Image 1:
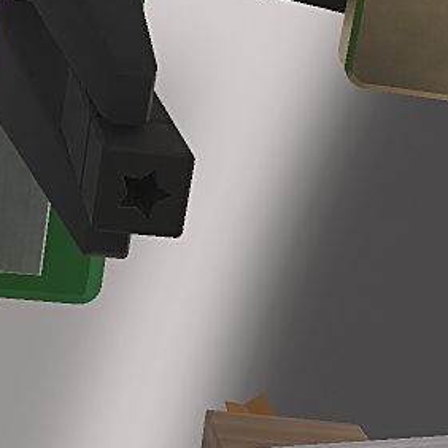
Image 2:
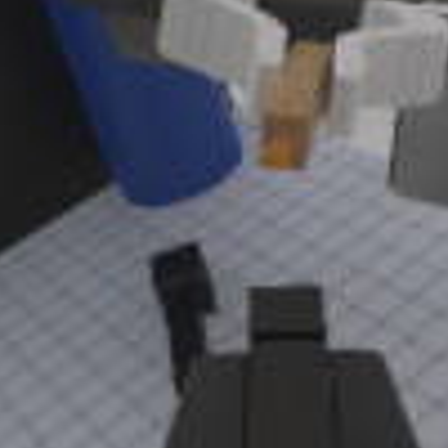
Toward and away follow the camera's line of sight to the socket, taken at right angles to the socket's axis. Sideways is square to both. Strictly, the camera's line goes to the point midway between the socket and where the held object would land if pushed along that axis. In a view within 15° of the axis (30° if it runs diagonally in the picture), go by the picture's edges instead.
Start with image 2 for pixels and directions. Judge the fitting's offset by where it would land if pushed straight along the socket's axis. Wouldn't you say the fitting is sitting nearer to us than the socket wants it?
Yes
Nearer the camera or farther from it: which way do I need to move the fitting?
Farther from it.
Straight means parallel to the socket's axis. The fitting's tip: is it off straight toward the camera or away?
Toward, by 4.7°.
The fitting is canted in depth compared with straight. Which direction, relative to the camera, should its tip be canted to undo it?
Away from the camera
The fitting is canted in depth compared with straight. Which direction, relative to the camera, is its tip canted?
Toward the camera
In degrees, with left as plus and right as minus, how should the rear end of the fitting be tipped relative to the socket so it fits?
+8.5°
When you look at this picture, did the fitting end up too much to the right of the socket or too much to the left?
left
